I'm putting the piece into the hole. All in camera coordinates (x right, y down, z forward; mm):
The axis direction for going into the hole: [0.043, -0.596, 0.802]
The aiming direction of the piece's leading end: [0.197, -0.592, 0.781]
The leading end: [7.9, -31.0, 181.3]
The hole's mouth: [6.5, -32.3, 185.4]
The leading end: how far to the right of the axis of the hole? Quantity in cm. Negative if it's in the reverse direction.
0.1

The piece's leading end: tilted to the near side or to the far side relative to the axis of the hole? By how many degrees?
near side, 1 deg

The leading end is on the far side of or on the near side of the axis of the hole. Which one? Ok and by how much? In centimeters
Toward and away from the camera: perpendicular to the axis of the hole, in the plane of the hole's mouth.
near side, 0.1 cm

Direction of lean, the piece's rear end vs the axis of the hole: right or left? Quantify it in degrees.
left, 9 deg
